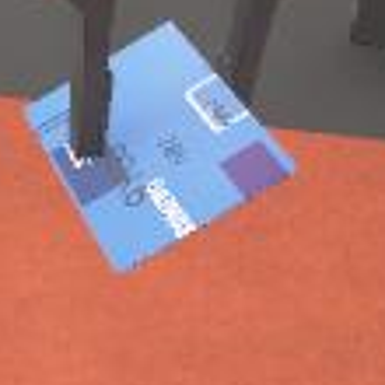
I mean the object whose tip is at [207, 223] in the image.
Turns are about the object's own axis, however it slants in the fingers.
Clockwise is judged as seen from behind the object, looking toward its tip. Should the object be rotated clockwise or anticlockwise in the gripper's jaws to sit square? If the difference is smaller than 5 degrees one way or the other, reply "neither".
Anticlockwise
